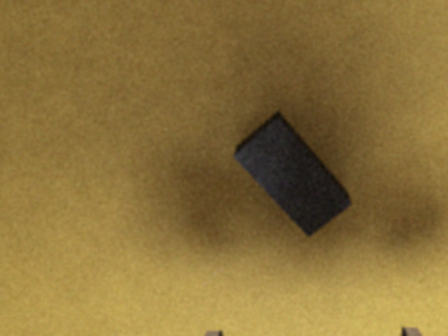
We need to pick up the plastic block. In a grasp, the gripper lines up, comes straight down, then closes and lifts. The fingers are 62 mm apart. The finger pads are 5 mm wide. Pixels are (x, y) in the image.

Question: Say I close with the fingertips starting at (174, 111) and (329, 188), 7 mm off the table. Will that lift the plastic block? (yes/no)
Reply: no
